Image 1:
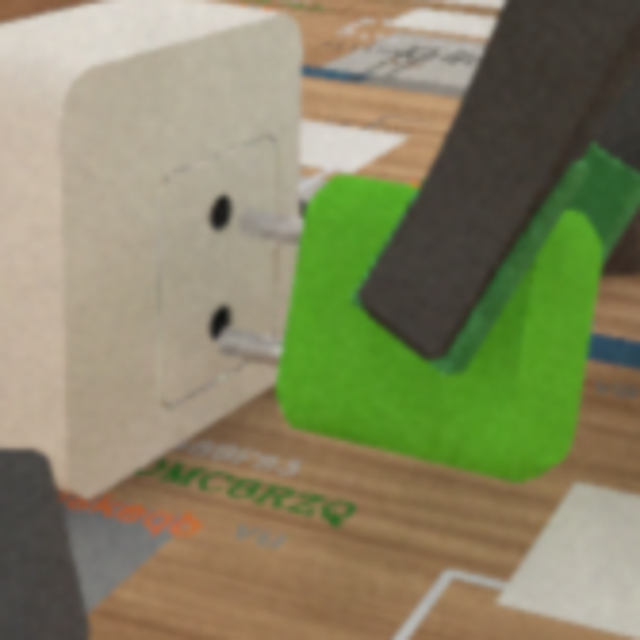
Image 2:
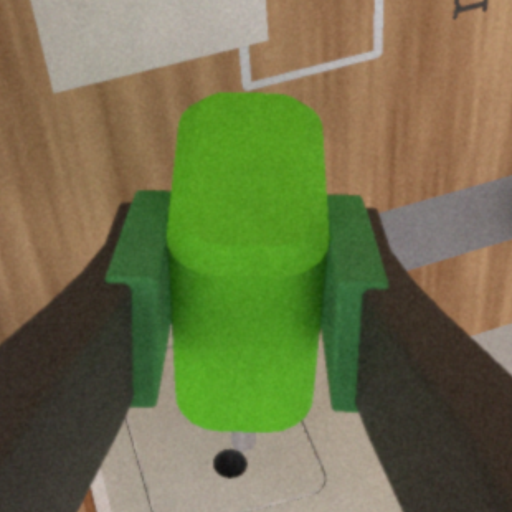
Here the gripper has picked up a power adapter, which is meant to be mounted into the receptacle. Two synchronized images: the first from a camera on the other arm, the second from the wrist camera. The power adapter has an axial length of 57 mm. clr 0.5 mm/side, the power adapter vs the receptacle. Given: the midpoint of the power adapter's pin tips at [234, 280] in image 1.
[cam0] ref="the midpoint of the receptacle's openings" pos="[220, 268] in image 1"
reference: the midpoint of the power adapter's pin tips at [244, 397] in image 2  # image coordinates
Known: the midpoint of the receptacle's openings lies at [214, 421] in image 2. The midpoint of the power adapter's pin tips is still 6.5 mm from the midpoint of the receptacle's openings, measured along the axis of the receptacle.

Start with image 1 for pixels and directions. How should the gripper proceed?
Tilt the power adapter's back end 2° down in the image, pivoting on its tip. Roll it 19° counterclockwise, as seen from its back end. Shift the power adapter 1.4 mm up in the image and 5.0 mm farther from the camera. Then push it straight in.
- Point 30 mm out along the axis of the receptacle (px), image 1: [378, 308]
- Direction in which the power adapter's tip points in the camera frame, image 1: [-0.91, -0.12, 0.40]
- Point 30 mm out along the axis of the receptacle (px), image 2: [220, 311]
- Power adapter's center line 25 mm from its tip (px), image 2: [246, 307]
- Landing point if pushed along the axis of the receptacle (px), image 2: [242, 419]
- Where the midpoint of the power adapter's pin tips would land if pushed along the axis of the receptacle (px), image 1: [201, 272]
